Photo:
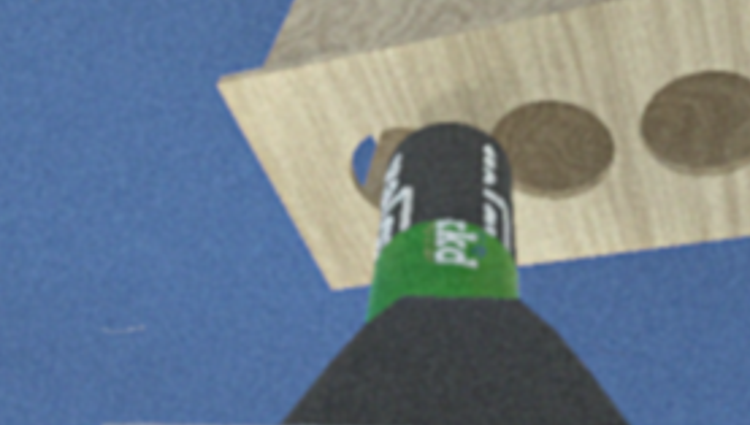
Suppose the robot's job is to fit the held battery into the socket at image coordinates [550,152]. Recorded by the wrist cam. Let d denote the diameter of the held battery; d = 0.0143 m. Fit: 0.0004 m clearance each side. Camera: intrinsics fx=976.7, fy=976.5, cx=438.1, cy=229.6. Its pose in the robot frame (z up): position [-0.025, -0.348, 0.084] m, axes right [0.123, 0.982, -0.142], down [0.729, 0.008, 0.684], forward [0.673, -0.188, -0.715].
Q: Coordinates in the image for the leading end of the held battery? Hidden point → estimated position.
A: (449, 174)
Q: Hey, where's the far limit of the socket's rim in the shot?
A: (541, 198)
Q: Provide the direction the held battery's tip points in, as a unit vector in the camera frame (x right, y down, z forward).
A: [0.03, -0.57, 0.82]
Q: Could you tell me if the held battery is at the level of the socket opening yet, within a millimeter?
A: No
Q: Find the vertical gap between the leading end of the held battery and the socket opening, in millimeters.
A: 6
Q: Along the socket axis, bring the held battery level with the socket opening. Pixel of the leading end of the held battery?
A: (456, 142)
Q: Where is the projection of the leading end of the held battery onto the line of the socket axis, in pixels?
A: (547, 185)
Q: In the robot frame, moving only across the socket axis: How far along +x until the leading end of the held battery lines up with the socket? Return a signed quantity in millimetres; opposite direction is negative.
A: 2
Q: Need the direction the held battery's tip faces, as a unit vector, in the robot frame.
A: [0.14, -0.13, -0.98]
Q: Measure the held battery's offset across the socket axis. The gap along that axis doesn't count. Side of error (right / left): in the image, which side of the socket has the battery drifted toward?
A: Left
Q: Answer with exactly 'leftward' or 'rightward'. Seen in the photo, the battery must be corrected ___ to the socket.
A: rightward
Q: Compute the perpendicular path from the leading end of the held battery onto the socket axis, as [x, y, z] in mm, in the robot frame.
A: [1.5, 11.1, 0.0]
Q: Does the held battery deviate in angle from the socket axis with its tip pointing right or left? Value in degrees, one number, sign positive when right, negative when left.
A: -5.6
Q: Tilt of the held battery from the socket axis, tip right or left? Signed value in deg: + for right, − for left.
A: -5.6
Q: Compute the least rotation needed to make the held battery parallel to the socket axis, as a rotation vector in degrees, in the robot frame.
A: [7, 8, 0]
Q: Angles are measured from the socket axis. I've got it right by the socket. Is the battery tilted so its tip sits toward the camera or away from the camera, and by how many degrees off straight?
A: Tip away from the camera, 9.4°
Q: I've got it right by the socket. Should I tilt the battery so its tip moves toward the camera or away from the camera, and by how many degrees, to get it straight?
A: Tip toward the camera, 9.4°
